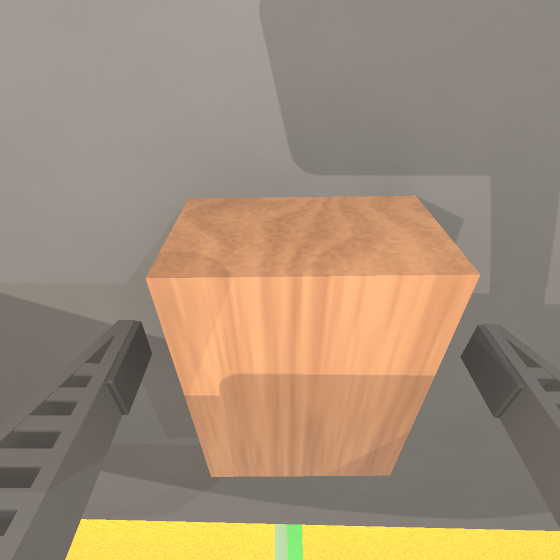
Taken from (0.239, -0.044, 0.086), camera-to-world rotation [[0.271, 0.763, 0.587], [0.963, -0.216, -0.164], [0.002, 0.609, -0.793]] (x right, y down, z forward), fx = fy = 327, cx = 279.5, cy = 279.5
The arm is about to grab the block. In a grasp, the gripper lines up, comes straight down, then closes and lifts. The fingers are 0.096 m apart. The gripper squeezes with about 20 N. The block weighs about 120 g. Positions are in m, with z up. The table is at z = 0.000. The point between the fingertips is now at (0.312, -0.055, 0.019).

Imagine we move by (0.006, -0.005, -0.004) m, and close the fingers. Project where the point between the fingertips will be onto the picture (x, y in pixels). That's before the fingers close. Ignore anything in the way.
(296, 345)

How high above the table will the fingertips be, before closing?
0.015 m

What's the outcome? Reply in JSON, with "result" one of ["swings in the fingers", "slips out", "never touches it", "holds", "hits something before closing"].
{"result": "holds"}
